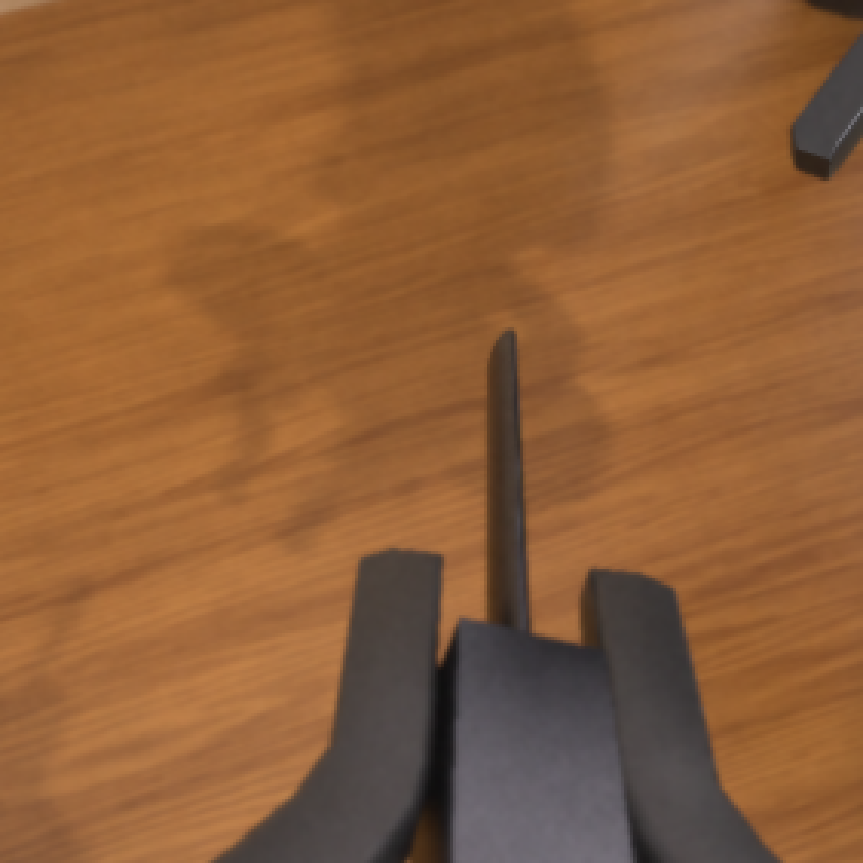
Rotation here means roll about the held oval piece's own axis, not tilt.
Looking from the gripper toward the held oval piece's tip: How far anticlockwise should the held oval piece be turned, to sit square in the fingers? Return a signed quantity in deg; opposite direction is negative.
10.1

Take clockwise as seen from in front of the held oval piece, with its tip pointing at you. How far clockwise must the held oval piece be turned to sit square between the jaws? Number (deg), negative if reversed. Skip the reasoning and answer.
10.1
